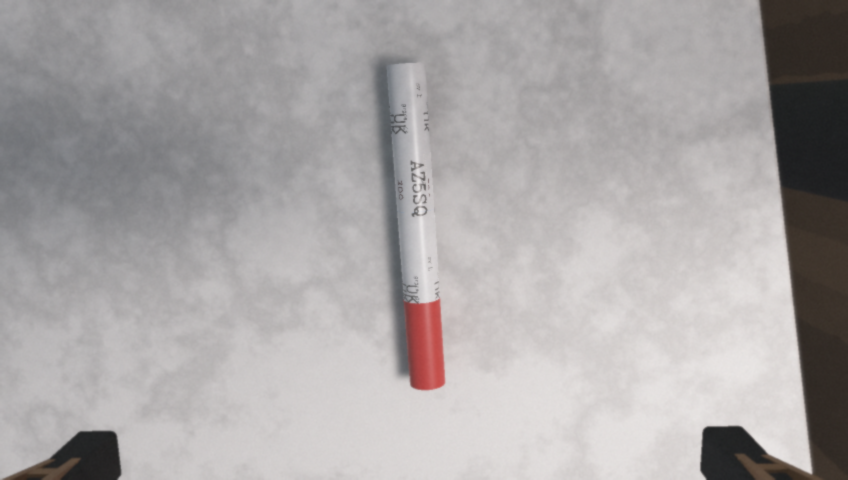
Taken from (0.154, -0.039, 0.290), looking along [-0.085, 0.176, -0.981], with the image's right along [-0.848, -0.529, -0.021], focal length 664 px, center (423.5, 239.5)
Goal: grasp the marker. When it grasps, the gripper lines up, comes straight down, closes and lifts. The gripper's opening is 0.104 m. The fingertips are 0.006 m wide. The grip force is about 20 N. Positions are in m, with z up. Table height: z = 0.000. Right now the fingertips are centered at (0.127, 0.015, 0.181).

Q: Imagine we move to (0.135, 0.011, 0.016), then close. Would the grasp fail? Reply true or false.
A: true
